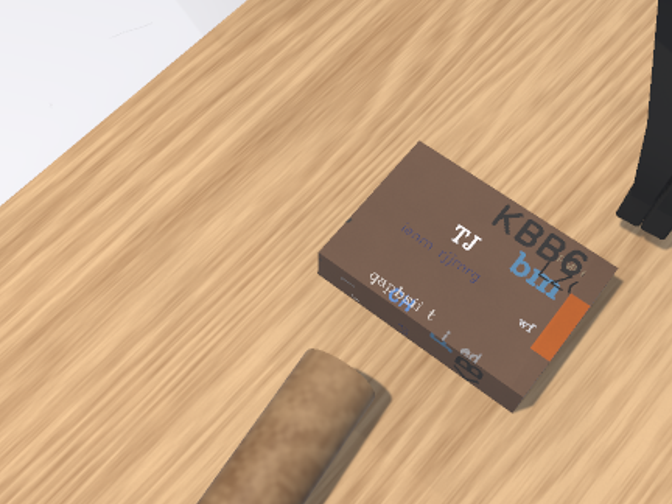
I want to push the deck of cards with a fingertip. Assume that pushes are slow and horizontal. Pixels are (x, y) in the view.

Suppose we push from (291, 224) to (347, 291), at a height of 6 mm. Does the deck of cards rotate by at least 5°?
Yes.
